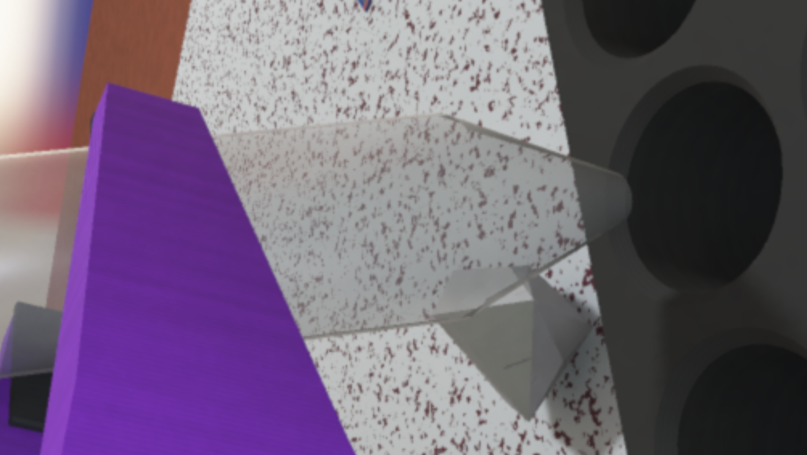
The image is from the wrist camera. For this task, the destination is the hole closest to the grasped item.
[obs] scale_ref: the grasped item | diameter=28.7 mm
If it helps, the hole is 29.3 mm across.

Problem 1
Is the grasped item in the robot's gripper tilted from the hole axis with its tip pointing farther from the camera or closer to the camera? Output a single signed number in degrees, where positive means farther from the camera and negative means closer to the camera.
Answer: -1

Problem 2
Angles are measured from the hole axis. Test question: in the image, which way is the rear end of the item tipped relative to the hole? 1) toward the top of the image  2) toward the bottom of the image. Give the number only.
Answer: 2

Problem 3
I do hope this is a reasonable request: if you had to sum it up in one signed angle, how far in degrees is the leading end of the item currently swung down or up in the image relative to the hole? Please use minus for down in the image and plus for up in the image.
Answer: +10°

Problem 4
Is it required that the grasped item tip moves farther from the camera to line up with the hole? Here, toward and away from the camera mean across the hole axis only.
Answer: No

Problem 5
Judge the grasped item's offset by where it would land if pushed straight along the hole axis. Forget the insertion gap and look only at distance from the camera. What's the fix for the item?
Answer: Move it toward the camera.

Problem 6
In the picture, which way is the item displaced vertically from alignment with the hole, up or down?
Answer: Down

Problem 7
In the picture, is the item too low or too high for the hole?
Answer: It's too low in the picture.

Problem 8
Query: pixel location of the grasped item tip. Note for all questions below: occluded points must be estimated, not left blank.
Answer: (615, 197)

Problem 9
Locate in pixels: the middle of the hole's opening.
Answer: (684, 186)

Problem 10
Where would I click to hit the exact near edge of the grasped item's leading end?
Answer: (632, 199)

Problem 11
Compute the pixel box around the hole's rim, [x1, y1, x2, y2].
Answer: [614, 80, 769, 292]

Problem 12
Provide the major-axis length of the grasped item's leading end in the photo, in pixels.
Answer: 51 px

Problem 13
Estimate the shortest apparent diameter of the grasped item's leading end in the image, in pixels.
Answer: 32 px

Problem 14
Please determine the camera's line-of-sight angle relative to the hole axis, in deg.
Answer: 51°

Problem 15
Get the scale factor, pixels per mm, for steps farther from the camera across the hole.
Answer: 5.2

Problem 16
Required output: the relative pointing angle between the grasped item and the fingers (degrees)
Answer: 80°

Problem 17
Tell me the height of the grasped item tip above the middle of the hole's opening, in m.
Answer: 0.0071 m

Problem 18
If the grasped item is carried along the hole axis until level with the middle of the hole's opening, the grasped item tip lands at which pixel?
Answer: (660, 201)
